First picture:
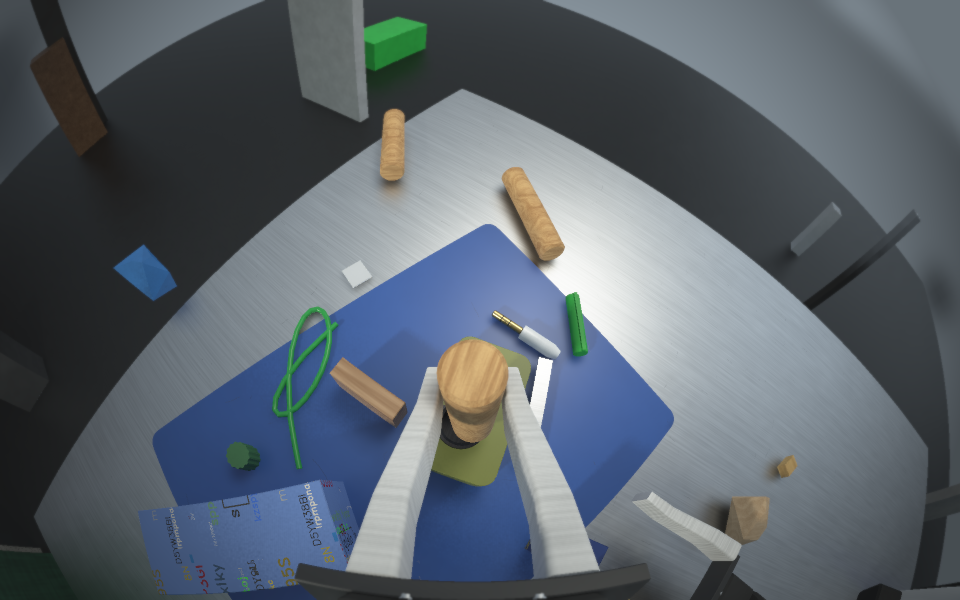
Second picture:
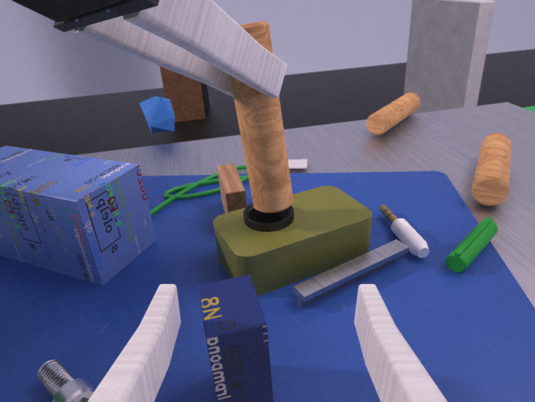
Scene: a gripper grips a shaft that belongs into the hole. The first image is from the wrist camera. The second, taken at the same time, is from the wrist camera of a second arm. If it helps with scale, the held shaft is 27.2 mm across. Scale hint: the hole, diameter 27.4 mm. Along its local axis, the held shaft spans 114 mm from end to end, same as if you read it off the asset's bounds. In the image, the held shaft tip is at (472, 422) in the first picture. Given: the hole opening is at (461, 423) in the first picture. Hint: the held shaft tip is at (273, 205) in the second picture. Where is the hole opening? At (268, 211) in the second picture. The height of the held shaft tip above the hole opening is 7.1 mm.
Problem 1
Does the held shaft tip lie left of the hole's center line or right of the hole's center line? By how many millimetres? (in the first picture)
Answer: right, 7 mm
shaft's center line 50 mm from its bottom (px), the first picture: (472, 406)
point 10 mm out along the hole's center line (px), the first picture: (463, 420)
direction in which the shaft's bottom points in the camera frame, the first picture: [0.00, 0.49, 0.87]
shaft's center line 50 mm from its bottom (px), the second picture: (262, 133)
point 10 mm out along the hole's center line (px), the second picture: (267, 198)
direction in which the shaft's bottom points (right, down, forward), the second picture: [0.15, 0.91, 0.39]
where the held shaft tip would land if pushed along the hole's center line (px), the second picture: (274, 214)
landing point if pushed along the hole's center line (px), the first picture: (471, 424)

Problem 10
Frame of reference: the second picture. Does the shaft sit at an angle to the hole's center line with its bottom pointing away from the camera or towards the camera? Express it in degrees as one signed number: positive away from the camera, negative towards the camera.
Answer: -5

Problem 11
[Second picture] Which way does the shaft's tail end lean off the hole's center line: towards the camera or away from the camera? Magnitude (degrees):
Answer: away, 5°

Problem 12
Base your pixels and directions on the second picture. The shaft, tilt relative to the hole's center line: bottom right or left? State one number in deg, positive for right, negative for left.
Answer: 5
